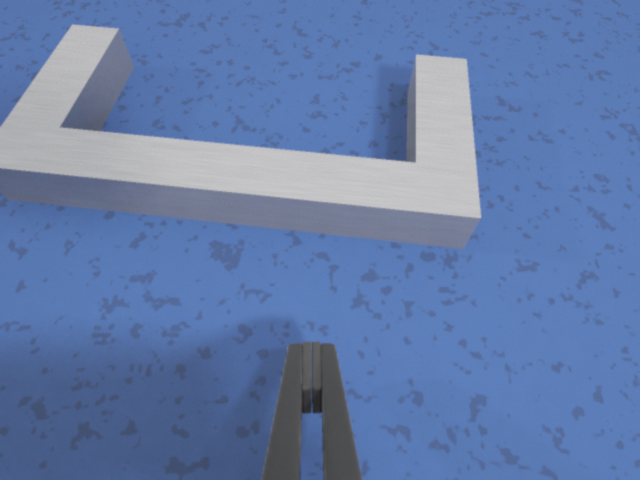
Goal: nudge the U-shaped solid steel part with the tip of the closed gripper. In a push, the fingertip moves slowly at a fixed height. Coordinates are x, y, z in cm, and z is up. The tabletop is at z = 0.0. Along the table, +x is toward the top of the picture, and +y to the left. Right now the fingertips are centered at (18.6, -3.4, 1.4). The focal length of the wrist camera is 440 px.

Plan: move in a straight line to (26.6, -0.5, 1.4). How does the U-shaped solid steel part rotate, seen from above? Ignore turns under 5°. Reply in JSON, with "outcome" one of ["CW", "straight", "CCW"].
{"outcome": "straight"}
